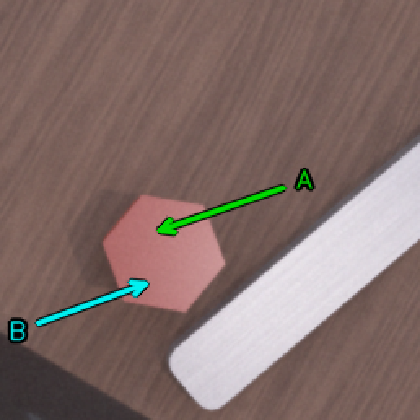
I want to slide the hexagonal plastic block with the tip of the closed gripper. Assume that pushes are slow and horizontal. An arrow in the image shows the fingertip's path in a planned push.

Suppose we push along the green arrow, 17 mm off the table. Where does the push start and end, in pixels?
From (283, 188) to (160, 230)

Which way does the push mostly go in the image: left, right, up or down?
left

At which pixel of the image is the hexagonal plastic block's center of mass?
(158, 250)

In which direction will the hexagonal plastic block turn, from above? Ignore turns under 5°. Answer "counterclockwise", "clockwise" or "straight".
counterclockwise
